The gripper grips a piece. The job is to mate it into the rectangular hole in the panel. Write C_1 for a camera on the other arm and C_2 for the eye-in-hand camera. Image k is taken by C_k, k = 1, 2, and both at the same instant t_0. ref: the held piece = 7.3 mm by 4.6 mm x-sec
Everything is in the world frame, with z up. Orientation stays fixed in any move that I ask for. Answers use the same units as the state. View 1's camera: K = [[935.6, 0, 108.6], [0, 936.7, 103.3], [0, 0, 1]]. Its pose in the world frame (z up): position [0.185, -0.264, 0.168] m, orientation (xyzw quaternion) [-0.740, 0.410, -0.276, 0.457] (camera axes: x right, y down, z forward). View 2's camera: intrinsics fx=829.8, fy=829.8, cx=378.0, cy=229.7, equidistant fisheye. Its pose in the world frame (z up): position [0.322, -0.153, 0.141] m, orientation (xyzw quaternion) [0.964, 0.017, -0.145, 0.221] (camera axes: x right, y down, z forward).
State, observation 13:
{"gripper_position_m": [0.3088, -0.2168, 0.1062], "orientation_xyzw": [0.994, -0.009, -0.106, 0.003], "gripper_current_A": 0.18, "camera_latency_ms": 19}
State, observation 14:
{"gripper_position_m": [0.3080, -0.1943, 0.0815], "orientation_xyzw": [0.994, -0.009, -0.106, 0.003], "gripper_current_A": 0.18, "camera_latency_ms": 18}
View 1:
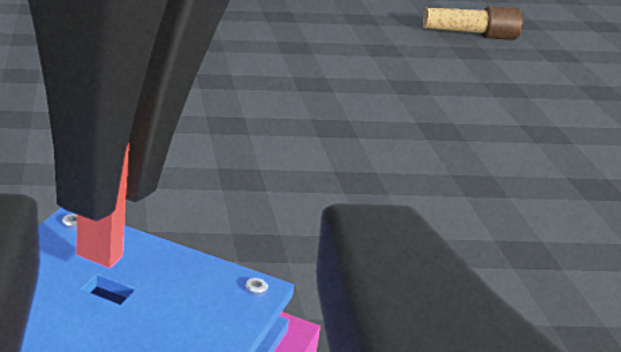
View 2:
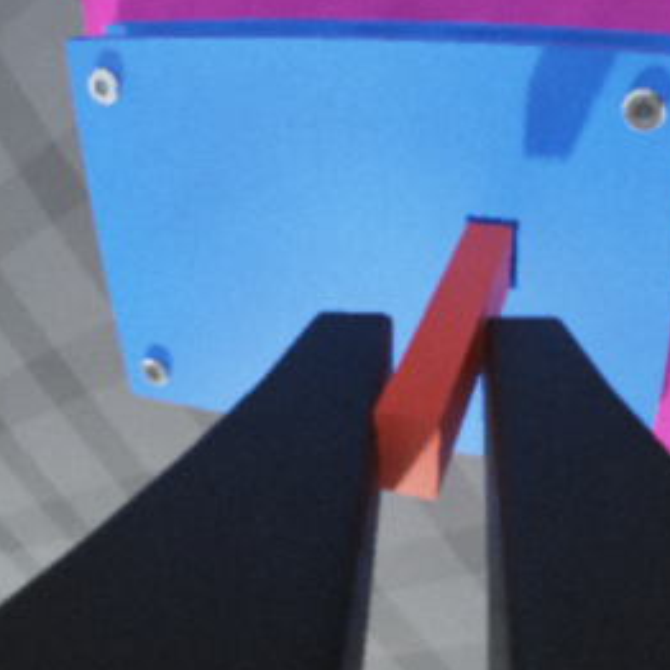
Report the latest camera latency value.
18 ms
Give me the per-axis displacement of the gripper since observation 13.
[-0.0008, 0.0225, -0.0247]
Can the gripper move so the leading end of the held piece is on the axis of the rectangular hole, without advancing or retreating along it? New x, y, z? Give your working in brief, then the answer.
Now at [0.3080, -0.1943, 0.0815]
Move by [-0.0006, -0.0026, 0.0000]
x: 0.3080 - 0.0006 = 0.3074
y: -0.1943 - 0.0026 = -0.1969
z: 0.0815 + 0.0000 = 0.0815
=> [0.3074, -0.1969, 0.0815]
